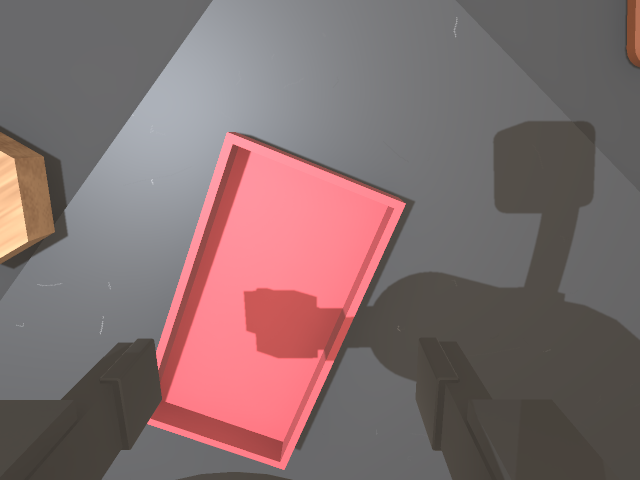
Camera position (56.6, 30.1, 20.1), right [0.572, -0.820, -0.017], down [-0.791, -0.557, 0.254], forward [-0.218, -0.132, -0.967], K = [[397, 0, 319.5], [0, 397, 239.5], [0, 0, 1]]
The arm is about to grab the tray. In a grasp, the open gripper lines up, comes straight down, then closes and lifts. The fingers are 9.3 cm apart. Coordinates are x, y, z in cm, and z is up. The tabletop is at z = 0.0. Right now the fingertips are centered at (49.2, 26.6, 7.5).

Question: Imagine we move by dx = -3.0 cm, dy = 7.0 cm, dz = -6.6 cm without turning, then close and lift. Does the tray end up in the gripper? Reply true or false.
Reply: true
